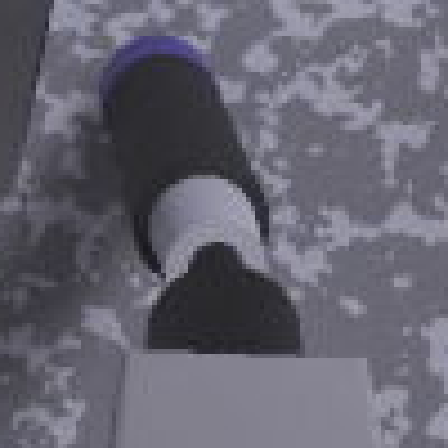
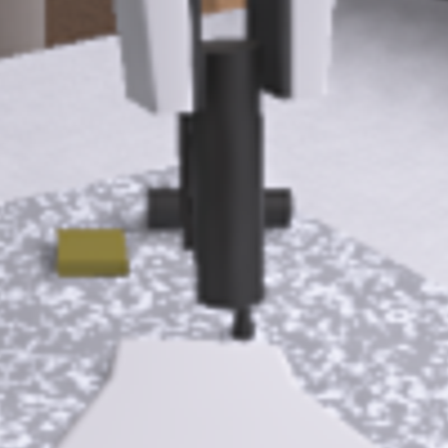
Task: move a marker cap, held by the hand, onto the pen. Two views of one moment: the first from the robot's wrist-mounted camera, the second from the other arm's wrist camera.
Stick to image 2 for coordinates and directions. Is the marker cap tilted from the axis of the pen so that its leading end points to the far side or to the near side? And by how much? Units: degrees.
Near side, 6°
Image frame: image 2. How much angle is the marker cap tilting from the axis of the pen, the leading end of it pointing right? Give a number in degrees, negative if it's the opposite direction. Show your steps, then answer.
Leading end at (230, 299)
50 mm back along its center line: (224, 67)
If it were straight, that would be at (241, 74)
The difference has a component of 17.8 px left
At about 4.97 px/mm, that's 17.8 / 4.97 = 3.6 mm
Its tail end leans asin(3.6 / 50) = 4° that way, so its leading end points right
Answer: 4
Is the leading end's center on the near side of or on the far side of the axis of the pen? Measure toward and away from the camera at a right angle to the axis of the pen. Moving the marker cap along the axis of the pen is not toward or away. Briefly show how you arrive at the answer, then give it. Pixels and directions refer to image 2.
Image 2: leading end at (230, 299), pen at (244, 302)
Image 1: leading end at (223, 334), pen at (226, 298)
Let g be the gap along the axis, d the offset away from image 2's camera, and s the offset to the right in image 2
s ≈ -3.2 mm
In image 2 it looks 0.5 mm out along the axis: 0.9 g + 0.44 d = 0.5
In image 1 it looks 3.2 mm out along the axis: 0.39 g - 0.63 d - 0.67 s = 3.2
Solving: g = 1.1 mm, d = -1.0 mm
Answer: Near side
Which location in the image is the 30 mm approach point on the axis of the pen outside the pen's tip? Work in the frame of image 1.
(270, 429)
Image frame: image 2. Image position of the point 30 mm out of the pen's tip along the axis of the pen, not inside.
(252, 172)
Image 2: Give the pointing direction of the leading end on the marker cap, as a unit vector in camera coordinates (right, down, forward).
[0.04, 0.92, 0.38]
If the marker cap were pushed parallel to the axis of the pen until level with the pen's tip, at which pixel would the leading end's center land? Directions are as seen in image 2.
(229, 303)
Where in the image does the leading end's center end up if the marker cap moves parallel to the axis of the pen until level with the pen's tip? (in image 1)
(222, 330)
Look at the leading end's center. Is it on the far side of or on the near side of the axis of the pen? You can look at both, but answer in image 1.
Far side
